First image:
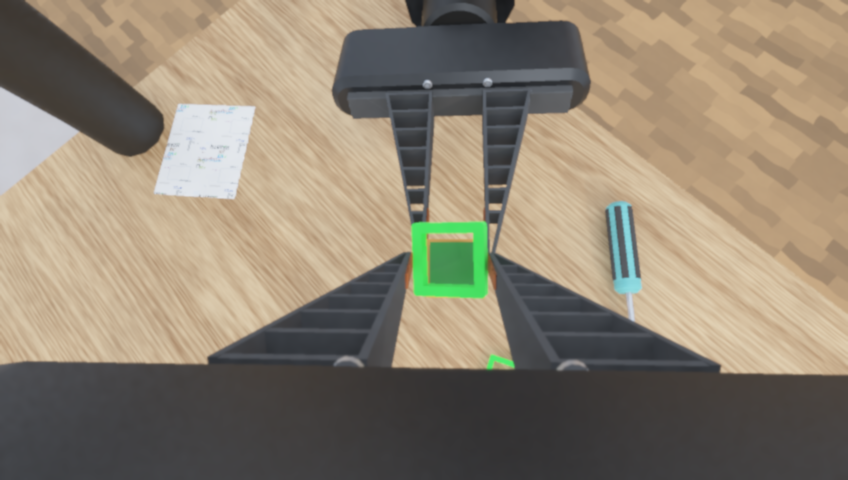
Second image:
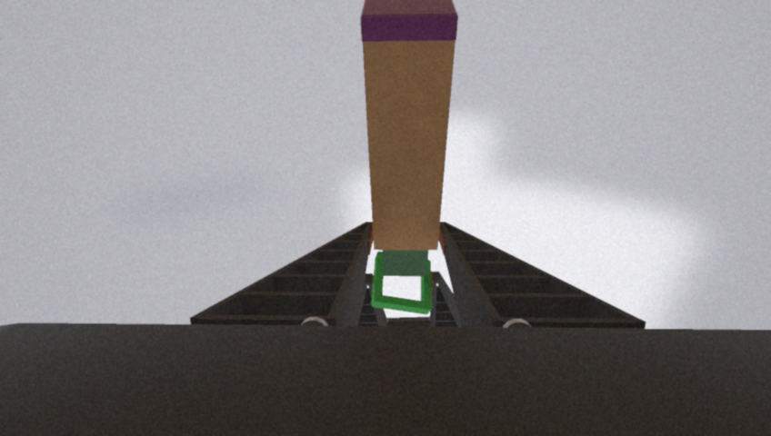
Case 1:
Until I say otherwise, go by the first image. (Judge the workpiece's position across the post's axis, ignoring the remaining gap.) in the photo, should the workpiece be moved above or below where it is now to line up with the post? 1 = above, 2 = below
2
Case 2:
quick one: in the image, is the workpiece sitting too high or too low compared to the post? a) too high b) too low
a
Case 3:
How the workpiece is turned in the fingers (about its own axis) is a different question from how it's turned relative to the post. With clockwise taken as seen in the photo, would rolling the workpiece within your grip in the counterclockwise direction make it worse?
Yes
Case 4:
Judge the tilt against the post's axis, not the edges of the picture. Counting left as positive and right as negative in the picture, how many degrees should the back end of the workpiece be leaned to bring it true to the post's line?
-15°
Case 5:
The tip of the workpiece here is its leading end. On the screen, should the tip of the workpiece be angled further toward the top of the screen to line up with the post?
No
